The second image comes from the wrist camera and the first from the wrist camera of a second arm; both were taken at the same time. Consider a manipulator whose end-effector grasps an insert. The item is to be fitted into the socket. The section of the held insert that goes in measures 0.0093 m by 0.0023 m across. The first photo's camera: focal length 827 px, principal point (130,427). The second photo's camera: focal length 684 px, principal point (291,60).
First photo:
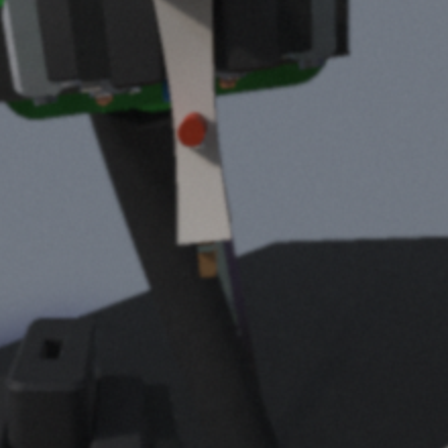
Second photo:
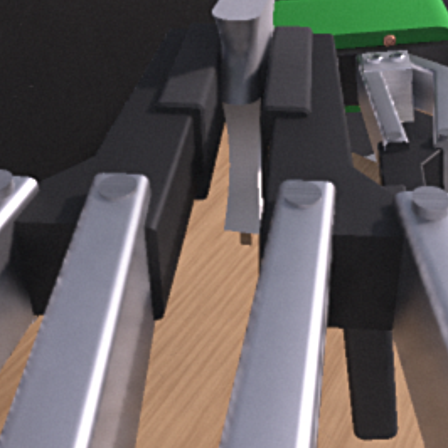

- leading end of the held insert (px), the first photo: (209,269)
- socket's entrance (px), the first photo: (52,347)
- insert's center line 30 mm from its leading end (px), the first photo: (190,57)
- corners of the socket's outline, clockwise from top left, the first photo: (46,337), (64,337), (59,358), (39,358)
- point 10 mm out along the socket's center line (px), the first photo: (49,279)
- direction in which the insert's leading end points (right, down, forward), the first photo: [0.12, 0.91, 0.40]
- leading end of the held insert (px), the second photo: (250,230)
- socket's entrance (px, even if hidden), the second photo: (360,218)
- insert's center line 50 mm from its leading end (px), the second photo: (248,12)
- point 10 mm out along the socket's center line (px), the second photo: (358,183)
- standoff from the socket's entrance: 8.6 mm
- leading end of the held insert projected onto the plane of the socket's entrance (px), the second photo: (255,261)
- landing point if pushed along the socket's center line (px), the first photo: (207,323)

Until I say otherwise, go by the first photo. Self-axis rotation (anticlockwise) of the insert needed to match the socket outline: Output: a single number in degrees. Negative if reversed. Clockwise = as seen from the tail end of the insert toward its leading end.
6.5

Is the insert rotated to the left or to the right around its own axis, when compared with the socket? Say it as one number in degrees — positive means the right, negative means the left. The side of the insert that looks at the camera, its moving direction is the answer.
-6.5

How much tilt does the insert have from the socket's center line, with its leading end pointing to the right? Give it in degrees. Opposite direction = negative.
7.2

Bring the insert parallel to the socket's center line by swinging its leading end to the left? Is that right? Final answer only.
yes

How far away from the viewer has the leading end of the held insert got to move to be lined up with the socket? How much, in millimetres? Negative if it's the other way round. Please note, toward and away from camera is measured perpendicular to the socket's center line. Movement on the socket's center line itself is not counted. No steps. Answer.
-12.2

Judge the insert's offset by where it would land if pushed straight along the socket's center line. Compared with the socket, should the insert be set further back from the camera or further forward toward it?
Further forward

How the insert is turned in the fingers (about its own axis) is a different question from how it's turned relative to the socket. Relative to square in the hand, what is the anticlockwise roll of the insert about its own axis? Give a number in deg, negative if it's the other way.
-6.5

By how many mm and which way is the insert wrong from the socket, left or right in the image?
23.4 mm right

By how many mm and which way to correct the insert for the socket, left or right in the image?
23.4 mm left

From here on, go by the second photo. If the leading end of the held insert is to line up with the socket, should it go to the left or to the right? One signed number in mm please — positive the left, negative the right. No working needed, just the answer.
-24.5

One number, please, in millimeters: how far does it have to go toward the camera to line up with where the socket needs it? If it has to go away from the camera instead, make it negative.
-9.9 mm

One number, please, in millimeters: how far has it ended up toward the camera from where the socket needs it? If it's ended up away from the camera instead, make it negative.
+9.9 mm
